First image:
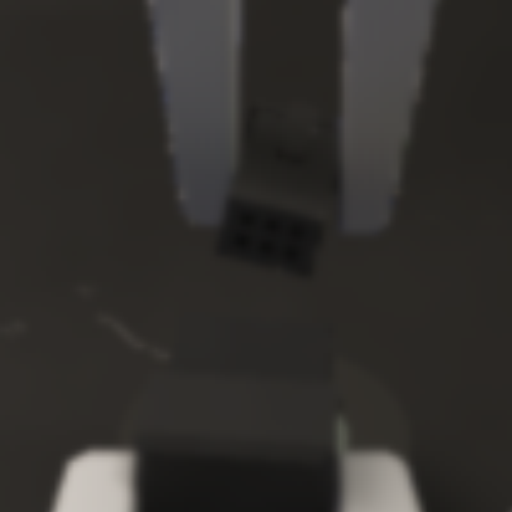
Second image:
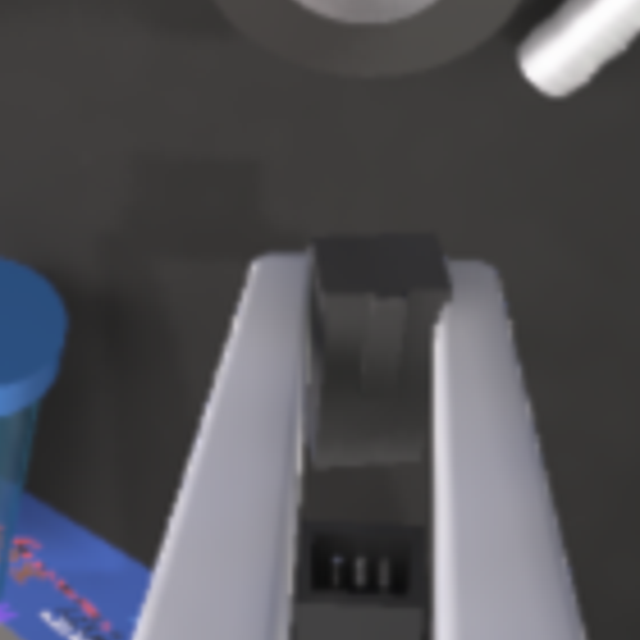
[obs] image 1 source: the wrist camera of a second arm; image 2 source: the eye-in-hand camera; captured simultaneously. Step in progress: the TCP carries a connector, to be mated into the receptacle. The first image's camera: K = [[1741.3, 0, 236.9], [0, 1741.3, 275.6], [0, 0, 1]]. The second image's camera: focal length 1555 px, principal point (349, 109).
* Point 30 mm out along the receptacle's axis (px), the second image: (368, 399)
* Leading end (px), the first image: (269, 236)
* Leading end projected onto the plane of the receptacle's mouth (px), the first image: (248, 355)
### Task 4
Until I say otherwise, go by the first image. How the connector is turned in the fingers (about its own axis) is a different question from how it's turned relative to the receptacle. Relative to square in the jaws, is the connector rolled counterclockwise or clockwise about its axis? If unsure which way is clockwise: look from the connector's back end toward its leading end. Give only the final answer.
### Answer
Counterclockwise
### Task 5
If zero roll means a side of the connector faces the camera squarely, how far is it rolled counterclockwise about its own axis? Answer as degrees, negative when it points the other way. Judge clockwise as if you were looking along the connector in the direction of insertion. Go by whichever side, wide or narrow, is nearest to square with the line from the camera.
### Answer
-2
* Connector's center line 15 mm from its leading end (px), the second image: (371, 342)
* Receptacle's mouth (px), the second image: (360, 563)
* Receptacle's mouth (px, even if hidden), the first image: (255, 367)
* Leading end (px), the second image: (360, 437)
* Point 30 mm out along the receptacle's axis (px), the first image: (278, 226)
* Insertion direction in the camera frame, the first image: [-0.10, 0.52, -0.85]
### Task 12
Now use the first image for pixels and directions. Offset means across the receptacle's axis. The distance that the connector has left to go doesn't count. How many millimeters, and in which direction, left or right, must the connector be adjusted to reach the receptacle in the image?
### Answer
0.9 mm, right
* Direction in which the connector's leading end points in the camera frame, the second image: [-0.08, 0.81, 0.58]
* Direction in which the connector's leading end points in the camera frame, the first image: [-0.15, 0.49, -0.86]
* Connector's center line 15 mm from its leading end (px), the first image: (285, 180)
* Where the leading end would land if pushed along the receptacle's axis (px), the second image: (354, 572)
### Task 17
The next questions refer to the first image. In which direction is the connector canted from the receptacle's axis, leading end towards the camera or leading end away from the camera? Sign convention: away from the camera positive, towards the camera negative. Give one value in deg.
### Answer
-2
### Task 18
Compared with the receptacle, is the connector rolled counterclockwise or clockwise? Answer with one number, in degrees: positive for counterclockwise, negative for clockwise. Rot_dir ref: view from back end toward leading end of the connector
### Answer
11
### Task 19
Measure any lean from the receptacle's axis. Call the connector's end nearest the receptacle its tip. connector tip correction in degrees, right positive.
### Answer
3
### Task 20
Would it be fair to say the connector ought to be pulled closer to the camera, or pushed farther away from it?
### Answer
pushed
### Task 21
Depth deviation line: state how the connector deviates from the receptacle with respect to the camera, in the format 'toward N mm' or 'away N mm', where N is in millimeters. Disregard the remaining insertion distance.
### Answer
toward 1.3 mm
